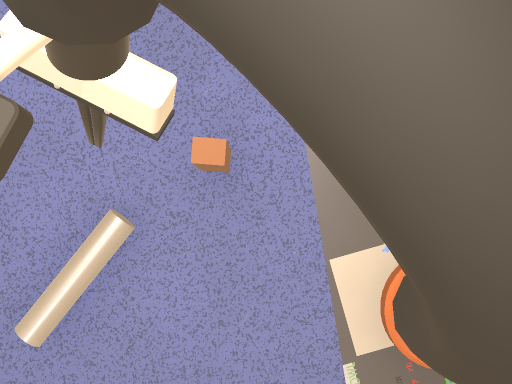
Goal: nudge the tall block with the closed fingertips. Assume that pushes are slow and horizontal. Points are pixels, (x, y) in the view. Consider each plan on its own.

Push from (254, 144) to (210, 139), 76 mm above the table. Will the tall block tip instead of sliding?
Yes

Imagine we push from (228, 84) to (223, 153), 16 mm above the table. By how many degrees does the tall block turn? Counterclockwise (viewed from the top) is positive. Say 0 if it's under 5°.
-22

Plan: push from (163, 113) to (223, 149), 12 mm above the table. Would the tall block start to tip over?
No
